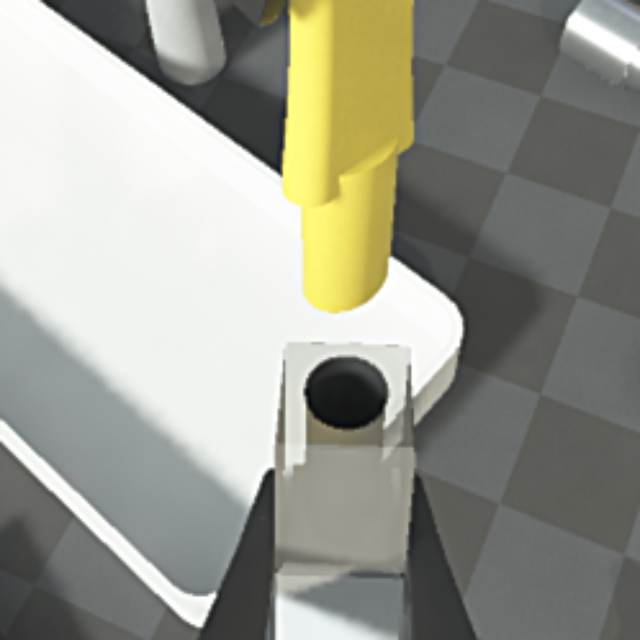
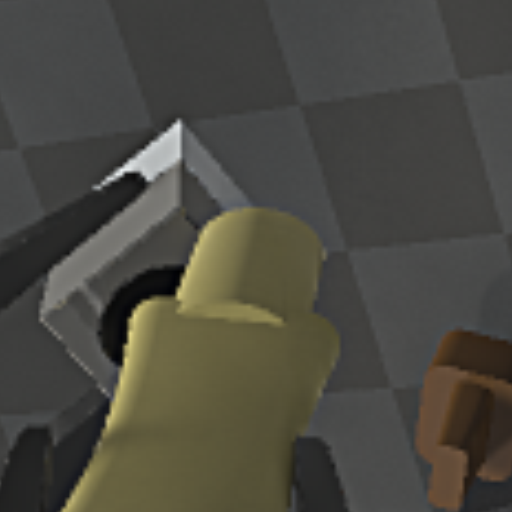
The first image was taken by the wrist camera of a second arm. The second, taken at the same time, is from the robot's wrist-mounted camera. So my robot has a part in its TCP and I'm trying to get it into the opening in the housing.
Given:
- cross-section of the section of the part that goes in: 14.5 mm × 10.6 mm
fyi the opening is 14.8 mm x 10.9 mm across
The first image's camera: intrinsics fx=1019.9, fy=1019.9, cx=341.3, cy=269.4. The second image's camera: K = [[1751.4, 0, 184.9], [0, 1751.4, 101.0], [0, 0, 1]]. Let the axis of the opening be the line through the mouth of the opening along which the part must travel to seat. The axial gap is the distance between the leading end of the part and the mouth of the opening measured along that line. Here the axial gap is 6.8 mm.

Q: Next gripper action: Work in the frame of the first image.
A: Tilt the part's tail end 11.9° away from the camera, pivoting on its tip. Twist it 41.6° counterclockwise, as seen from its tail end. Shift the part 1 mm right and 16 mm towards the camera. Then slide it straight in.
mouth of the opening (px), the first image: x=346, y=391
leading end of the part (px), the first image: x=345, y=281
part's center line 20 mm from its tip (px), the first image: x=348, y=176
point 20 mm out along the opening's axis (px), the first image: x=351, y=268
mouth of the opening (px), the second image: x=156, y=318
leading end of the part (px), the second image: x=261, y=248
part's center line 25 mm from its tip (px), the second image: x=230, y=347
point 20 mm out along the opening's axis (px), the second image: x=153, y=378
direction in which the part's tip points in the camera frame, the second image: [0.16, -0.32, 0.93]
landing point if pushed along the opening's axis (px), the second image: x=258, y=232
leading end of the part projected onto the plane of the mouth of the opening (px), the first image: x=344, y=319

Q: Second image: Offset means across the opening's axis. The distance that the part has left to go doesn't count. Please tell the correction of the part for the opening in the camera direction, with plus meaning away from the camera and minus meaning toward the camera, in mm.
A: +10 mm

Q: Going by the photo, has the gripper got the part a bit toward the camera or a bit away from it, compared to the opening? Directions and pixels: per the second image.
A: A bit toward the camera, 10 mm.

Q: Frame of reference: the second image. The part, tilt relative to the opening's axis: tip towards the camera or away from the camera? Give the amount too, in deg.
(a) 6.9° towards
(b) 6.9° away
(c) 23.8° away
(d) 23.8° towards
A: a

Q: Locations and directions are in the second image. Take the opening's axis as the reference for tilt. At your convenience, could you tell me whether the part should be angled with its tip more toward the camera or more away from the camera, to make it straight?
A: Away
